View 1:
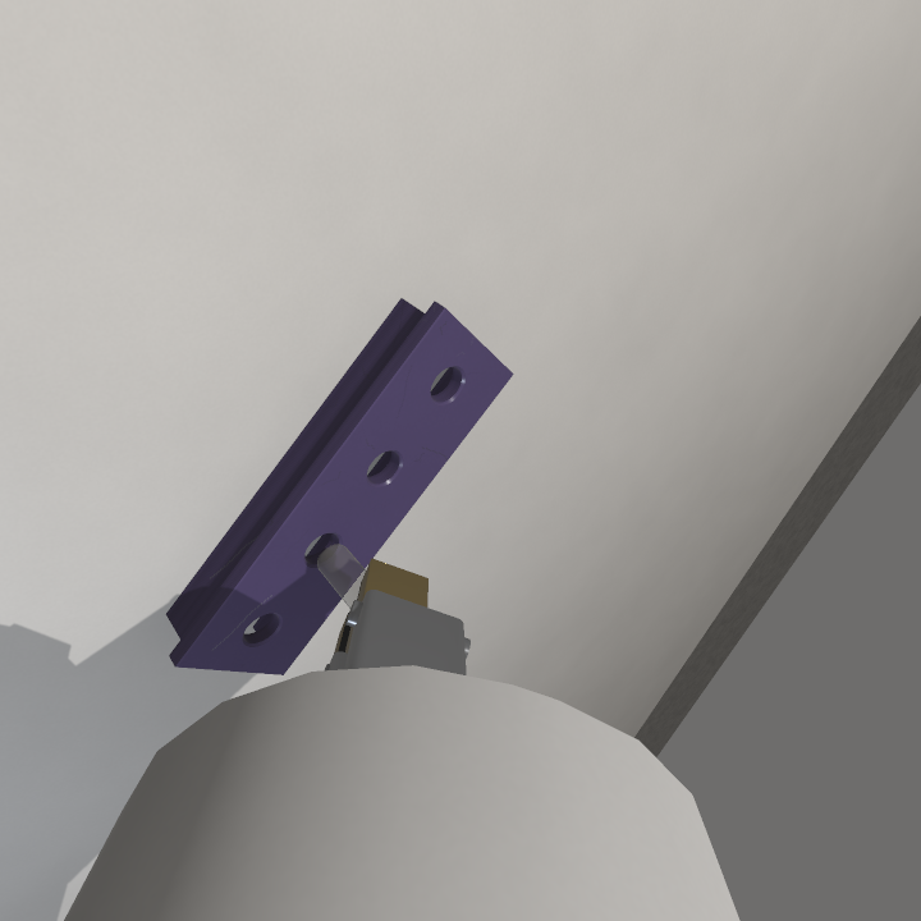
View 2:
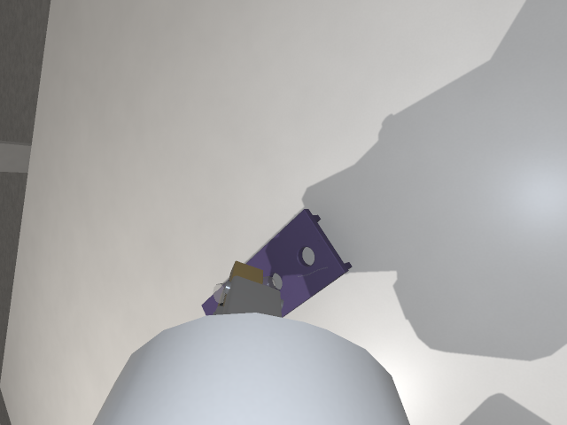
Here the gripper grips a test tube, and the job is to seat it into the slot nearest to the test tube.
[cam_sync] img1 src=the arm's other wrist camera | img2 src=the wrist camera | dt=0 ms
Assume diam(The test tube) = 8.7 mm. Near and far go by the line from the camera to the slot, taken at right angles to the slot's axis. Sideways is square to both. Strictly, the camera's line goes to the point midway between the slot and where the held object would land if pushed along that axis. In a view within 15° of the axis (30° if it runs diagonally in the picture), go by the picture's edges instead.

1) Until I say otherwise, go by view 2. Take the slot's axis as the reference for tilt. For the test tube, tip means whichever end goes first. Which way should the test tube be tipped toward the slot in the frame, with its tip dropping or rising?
rising
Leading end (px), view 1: (330, 555)
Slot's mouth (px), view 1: (323, 550)
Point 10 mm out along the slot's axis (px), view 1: (344, 574)
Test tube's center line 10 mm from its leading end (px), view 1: (352, 582)
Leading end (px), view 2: (270, 284)
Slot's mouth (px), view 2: (274, 282)
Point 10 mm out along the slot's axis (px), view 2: (262, 286)
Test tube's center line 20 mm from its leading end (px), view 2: (243, 289)
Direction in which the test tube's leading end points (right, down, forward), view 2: [0.64, 0.05, 0.77]
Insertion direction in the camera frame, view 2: [0.63, -0.04, 0.78]
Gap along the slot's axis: 0.003 m
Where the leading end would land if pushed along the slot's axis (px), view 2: (273, 283)
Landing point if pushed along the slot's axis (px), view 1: (324, 548)
